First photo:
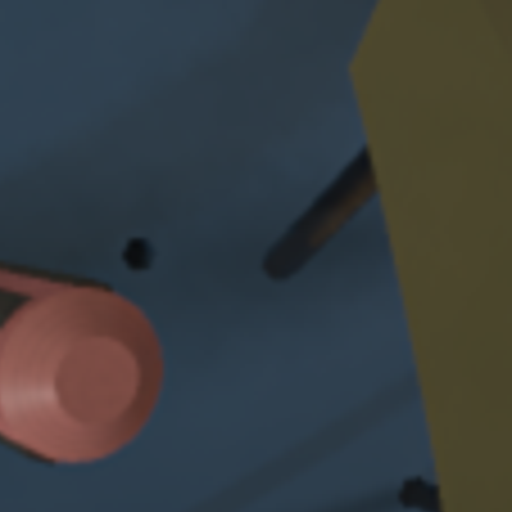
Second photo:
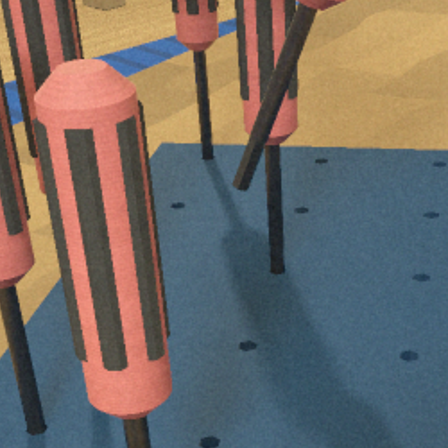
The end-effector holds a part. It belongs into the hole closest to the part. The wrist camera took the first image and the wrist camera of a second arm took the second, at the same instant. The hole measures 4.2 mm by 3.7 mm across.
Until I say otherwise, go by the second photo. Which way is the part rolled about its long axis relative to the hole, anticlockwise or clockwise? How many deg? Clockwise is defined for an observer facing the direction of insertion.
Hard to tell from this view: probably between 24.0° clockwise and 13.0° anticlockwise. A closer look or another angle would help.

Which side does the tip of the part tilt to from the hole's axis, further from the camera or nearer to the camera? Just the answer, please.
Further

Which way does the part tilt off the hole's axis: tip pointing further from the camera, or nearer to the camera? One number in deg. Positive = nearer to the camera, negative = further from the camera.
-2.6

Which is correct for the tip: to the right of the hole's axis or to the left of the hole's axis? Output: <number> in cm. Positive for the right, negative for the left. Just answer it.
0.06
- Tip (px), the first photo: x=277, y=265
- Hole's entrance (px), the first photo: x=139, y=254
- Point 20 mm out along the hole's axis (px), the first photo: x=212, y=264
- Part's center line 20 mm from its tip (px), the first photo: x=356, y=184
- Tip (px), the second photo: x=240, y=187
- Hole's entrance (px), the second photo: x=247, y=345
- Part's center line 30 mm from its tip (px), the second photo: x=298, y=31
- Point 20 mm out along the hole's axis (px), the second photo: x=241, y=257
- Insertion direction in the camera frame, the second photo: [0.05, 0.81, 0.59]
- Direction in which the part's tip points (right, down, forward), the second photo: [-0.35, 0.74, 0.57]
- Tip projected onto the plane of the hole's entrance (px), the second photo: x=250, y=346
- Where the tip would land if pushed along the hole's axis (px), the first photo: x=139, y=248
